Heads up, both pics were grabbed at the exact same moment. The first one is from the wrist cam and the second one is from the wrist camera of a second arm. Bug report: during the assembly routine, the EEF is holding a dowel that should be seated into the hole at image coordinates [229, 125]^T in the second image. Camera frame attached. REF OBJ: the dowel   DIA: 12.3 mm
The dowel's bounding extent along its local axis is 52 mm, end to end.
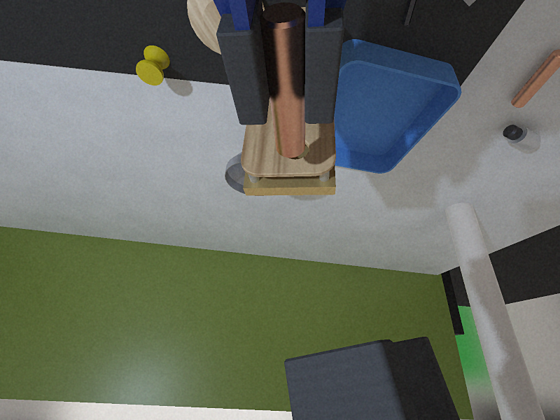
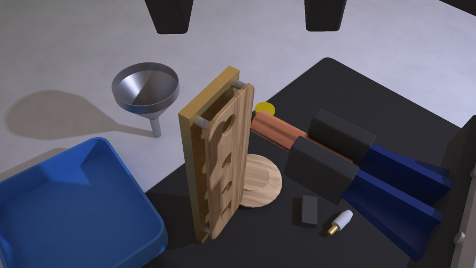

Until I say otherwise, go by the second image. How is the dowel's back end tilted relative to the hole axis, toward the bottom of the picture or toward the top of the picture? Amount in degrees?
2 degrees down
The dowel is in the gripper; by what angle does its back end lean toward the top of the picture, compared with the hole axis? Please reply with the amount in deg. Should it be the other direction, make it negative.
-2
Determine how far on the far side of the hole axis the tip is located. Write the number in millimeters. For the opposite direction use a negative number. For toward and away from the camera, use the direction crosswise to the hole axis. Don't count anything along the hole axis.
-10.4
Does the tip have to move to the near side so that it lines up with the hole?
no
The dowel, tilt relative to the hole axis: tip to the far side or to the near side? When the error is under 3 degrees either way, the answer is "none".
none
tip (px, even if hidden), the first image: [290, 148]
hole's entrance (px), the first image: [296, 148]
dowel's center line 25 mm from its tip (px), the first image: [287, 98]
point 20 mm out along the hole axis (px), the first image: [293, 117]
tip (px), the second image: [256, 120]
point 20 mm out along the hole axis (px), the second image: [259, 141]
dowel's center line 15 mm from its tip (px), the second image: [281, 133]
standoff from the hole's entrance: 15.9 mm
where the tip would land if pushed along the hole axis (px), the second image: [230, 107]
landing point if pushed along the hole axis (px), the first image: [293, 170]
